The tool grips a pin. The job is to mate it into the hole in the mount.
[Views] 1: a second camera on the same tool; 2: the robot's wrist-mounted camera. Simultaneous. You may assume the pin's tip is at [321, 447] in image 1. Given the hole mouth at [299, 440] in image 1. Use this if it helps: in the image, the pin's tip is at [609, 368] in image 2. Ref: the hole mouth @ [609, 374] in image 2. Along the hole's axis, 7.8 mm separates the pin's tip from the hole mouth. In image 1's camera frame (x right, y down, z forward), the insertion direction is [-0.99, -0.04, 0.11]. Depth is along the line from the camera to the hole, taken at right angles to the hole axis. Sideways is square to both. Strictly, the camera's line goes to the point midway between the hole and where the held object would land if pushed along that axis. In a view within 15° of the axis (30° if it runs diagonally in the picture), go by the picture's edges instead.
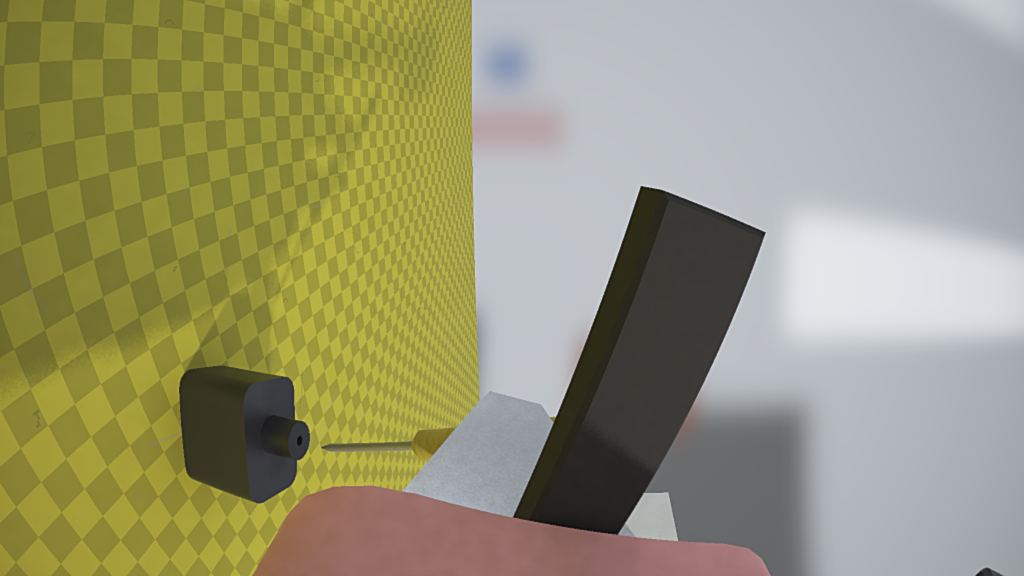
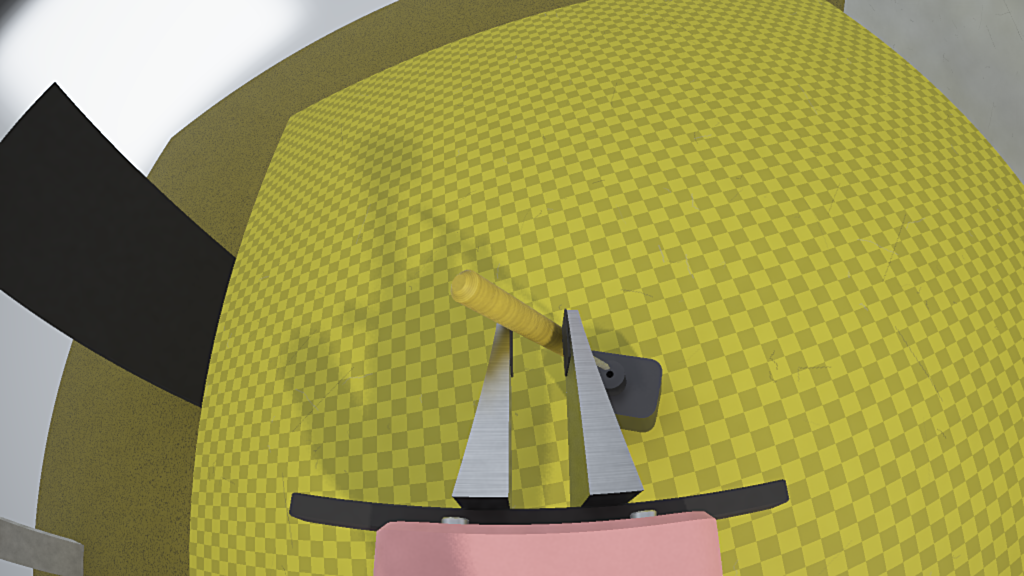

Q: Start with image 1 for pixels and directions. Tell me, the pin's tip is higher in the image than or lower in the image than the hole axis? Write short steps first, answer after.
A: Tip at [321, 447], hole at [299, 440]
Gap along the axis ≈ 7.8 mm
Pushed straight in, it lands at [298, 442]
Its miss has a component of 2.1 px toward the bottom of the picture
Scale that way ≈ 3.37 px/mm
Offset = 2.1 / 3.37 = 0.6 mm
Answer: lower
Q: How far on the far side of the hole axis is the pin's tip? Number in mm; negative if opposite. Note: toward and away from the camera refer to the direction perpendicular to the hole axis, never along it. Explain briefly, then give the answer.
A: Image 1: tip at [321, 447], hole at [299, 440]
Image 2: tip at [609, 368], hole at [609, 374]
Let g be the gap along the axis, d the offset away from image 1's camera, and s the offset downward in image 1
s ≈ 0.6 mm
In image 1 it looks 6.5 mm out along the axis: 0.85 g + 0.53 d = 6.5
In image 2 it looks 0.3 mm across the axis (right is positive): 0.74 d + 0.67 s = 0.3
Solving: g = 7.7 mm, d = -0.1 mm
Answer: -0.1
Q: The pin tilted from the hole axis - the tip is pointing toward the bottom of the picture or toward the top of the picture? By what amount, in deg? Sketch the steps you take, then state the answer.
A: Tip at [321, 447]
30 mm back along its center line: [409, 445]
If it were straight, that would be at [420, 465]
The difference has a component of 17.0 px toward the top of the picture
At about 3.83 px/mm, that's 17.0 / 3.83 = 4.4 mm
Its back end leans asin(4.4 / 30) = 8° that way, so its tip points toward the bottom of the picture
Answer: down, 8°
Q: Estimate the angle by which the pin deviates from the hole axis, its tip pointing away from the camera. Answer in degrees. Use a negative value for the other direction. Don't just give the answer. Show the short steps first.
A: If it were straight, the pin would be seen about 61° from end-on
It's seen about 47° from end-on
Its back end leans 61 - 47 = 14° nearer to the camera, so its tip points further from the camera
Answer: +14
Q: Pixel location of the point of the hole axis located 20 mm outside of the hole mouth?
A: [360, 453]
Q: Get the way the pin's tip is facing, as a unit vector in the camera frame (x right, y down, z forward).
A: [-0.94, 0.20, 0.27]
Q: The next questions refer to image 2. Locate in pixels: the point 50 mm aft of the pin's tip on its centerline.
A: [546, 332]
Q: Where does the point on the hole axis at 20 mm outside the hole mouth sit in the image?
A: [604, 355]
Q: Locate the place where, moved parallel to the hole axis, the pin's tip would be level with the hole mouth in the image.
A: [610, 375]
